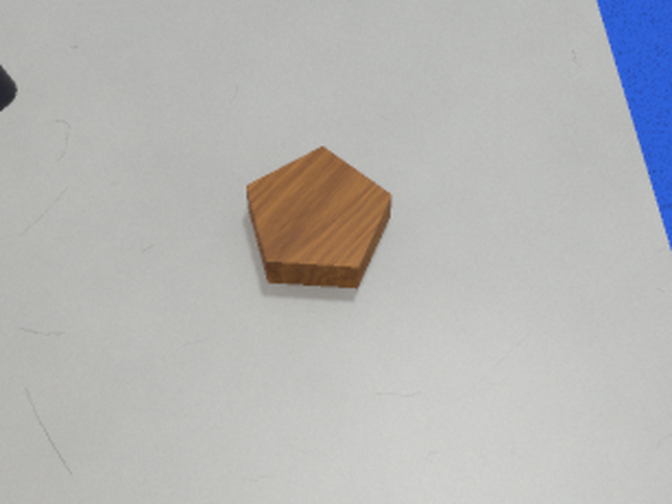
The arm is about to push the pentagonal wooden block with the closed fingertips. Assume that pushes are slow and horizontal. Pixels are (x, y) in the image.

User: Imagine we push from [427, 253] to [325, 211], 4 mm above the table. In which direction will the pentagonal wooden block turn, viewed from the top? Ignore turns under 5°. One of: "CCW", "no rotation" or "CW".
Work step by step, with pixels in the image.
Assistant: In the image, it goes mostly left.
The center of mass is at [317, 221]. Projected to the push's height, it's at [317, 227].
The push's line passes above the center of mass.
Pushing left, above the center of mass, turns it counterclockwise.
Answer: CCW
